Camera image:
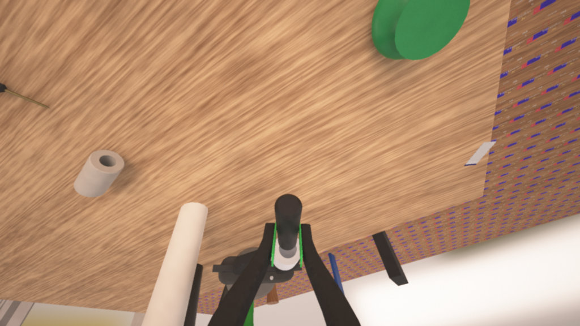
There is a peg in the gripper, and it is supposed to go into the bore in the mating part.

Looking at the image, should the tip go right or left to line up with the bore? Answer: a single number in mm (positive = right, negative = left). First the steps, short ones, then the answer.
Tip at [287, 241], bore at [287, 248]
Gap along the axis ≈ 21.5 mm
Pushed straight in, it lands at [285, 247]
Its miss has a component of 2.7 px left
Scale that way ≈ 1.07 px/mm
Offset = 2.7 / 1.07 = 2.5 mm
Answer: 2.5
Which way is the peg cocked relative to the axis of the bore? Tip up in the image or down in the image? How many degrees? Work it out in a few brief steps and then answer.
Tip at [287, 241]
50 mm back along its center line: [287, 220]
If it were straight, that would be at [294, 220]
The difference has a component of 0.2 px down in the image
At about 1.48 px/mm, that's 0.2 / 1.48 = 0.1 mm
Its tail end leans asin(0.1 / 50) = 0° that way
Answer: 0°
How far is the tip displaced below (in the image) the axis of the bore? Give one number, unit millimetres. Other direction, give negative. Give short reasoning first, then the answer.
Tip at [287, 241], bore at [287, 248]
Gap along the axis ≈ 21.5 mm
Pushed straight in, it lands at [285, 247]
Its miss has a component of 1.4 px up in the image
Scale that way ≈ 1.13 px/mm
Offset = 1.4 / 1.13 = 1.2 mm
Answer: -1.2
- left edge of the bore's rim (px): [278, 248]
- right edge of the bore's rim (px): [296, 249]
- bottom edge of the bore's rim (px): [287, 258]
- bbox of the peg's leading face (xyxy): [280, 234, 294, 248]
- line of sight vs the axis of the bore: 14°
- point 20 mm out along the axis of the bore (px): [290, 243]
